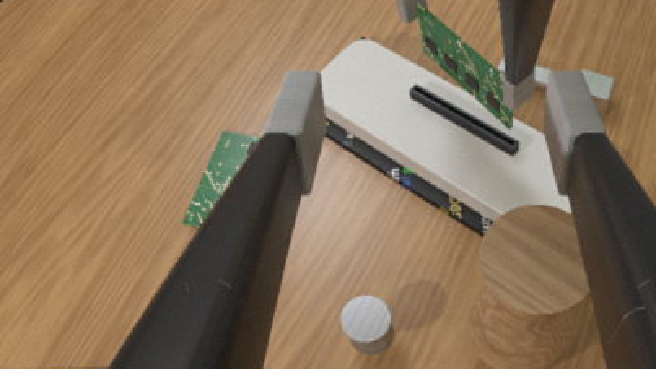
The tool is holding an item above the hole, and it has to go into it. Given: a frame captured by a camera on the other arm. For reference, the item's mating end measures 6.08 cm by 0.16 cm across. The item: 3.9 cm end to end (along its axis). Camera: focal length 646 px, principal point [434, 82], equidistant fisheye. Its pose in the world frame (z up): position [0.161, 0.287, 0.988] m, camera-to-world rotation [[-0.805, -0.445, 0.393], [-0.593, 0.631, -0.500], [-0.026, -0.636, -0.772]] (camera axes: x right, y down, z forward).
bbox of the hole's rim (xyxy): [413, 86, 516, 146]

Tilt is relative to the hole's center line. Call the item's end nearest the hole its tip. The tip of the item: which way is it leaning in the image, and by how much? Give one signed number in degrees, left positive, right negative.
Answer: -2.1°

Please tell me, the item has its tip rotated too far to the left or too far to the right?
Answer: Too far to the right.

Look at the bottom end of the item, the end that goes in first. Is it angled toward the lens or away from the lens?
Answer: away
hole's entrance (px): [463, 115]

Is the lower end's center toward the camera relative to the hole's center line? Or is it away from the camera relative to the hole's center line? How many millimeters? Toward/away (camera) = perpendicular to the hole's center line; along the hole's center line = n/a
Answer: toward, 1.0 mm

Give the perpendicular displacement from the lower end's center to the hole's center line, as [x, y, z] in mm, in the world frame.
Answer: [1.6, -0.1, 0.0]
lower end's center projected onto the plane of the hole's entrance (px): [465, 116]
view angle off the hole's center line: 36.6°

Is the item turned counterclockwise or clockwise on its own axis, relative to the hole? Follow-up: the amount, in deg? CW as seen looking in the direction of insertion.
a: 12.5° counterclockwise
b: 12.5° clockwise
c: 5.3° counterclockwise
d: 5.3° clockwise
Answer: b
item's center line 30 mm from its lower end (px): [464, 53]

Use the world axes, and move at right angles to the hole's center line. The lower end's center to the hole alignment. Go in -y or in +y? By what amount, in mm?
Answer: -y, 0.1 mm
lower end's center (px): [466, 88]

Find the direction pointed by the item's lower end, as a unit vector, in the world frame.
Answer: [0.05, -0.14, -0.99]

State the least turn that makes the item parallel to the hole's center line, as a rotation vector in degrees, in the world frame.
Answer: [8, 3, 0]
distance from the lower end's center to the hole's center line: 1.6 mm
